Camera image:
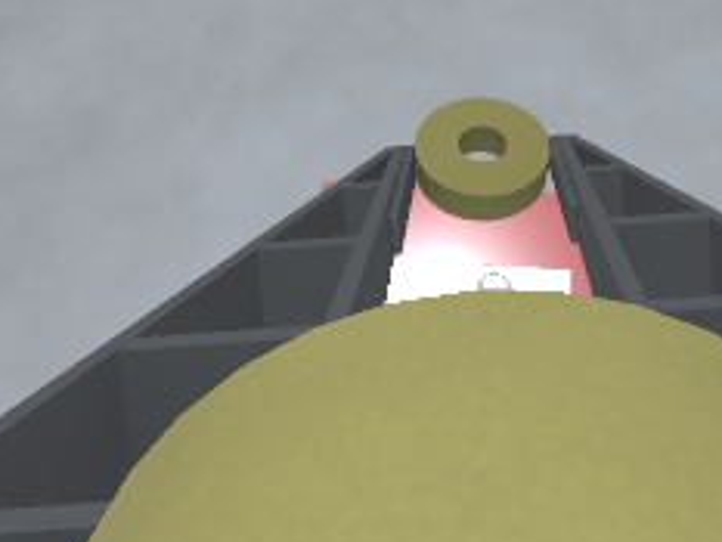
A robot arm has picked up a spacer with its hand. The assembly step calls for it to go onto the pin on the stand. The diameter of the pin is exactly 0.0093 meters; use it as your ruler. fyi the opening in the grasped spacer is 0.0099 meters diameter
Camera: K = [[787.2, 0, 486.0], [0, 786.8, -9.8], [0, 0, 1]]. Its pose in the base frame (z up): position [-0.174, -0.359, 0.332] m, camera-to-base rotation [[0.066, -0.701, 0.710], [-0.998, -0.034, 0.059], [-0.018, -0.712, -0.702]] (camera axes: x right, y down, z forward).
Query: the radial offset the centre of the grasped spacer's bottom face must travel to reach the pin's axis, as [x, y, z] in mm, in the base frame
[-5.1, -2.7, 0.0]
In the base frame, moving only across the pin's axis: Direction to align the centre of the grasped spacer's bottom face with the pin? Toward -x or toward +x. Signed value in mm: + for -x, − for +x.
5.1
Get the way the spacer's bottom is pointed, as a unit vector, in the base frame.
[-0.19, 0.05, -0.98]
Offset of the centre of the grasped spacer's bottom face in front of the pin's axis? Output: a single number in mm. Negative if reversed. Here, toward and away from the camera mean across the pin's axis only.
-5.3
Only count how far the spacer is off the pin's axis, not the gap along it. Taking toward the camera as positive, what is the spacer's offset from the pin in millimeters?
-5.3 mm
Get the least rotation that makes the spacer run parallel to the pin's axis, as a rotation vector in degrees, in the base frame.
[-3, -11, 0]
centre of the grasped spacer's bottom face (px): [481, 169]
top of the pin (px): [494, 287]
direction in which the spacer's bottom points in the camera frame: [-0.05, 0.83, 0.56]
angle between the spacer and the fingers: 62.5 degrees
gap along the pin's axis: 43.4 mm
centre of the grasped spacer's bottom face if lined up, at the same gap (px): [492, 191]
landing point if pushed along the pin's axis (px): [485, 266]
